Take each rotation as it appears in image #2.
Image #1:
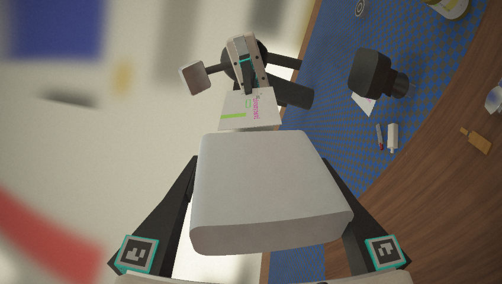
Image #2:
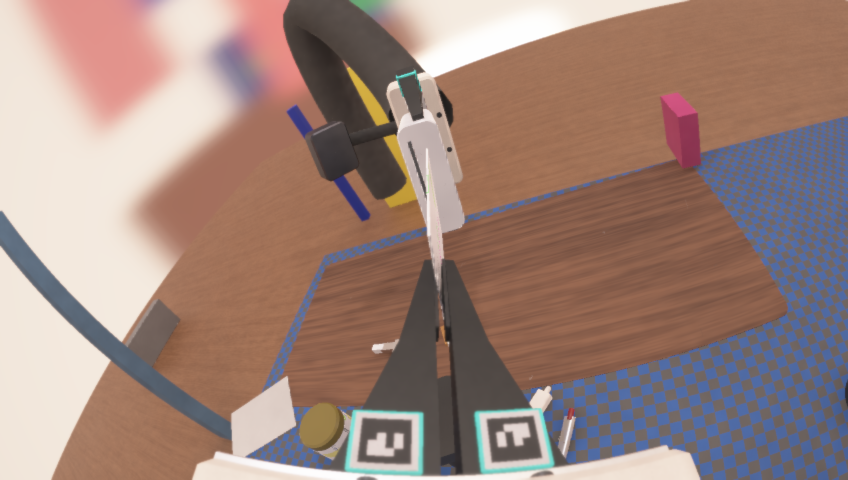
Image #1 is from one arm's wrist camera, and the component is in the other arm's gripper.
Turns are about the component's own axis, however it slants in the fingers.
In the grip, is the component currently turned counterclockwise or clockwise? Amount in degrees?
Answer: Counterclockwise, 11 deg
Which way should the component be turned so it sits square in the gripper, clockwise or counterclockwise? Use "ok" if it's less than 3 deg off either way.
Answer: Clockwise
